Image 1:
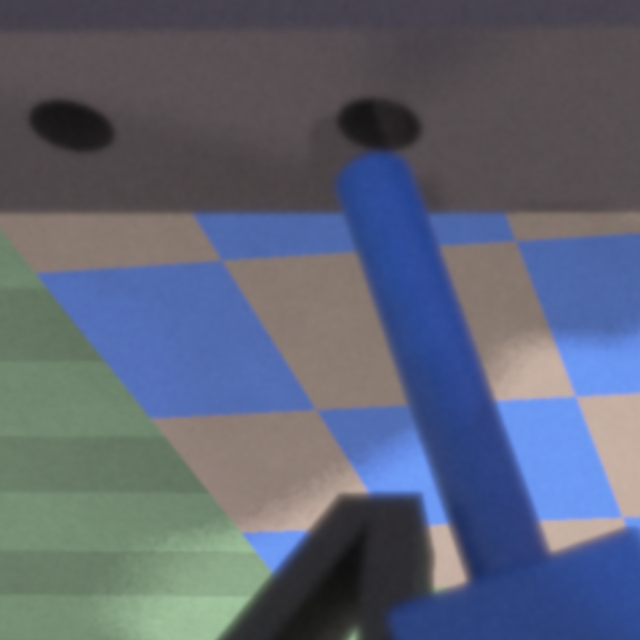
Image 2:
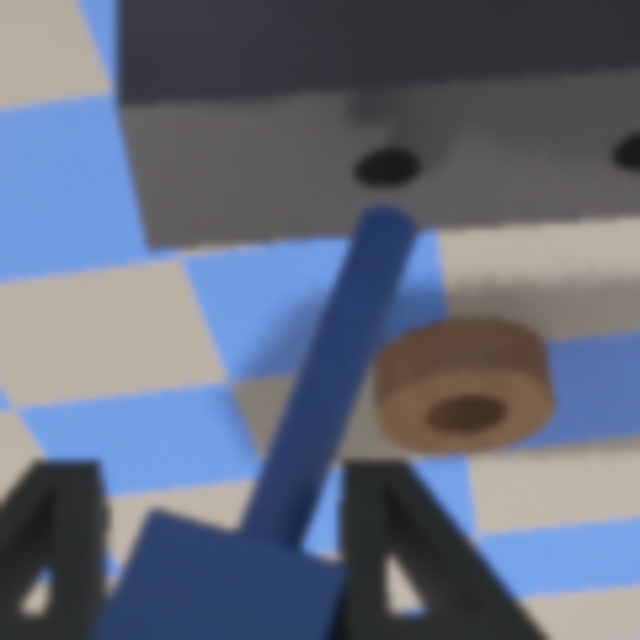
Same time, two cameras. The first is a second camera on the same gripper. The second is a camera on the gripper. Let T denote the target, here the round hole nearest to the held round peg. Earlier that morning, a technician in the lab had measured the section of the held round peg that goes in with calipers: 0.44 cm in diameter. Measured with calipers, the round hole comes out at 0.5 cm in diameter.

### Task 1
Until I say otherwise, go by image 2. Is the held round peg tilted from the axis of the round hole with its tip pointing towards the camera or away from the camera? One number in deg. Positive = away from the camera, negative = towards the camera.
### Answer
+4
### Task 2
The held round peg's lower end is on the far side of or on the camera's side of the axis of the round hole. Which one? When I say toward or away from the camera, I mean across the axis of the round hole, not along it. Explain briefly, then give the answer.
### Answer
Image 2: tip at (392, 218), round hole at (387, 169)
Image 1: tip at (369, 169), round hole at (379, 124)
Let g be the gap along the axis, d the offset away from image 2's camera, and s the offset to the right in image 2
s ≈ 0.0 mm
In image 2 it looks 3.5 mm out along the axis: 0.79 g + 0.61 d = 3.5
In image 1 it looks 2.6 mm out along the axis: 0.79 g - 0.58 d + 0.2 s = 2.6
Solving: g = 3.8 mm, d = 0.8 mm
Answer: far side
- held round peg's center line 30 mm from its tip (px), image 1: (532, 633)
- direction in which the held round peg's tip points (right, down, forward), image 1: [-0.33, -0.82, 0.47]
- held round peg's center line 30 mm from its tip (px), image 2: (249, 591)
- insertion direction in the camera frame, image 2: [-0.04, -0.86, 0.50]
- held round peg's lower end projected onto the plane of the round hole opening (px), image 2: (387, 175)
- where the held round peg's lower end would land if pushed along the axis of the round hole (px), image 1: (377, 116)
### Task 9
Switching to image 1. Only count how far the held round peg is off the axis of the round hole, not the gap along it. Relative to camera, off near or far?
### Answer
Near
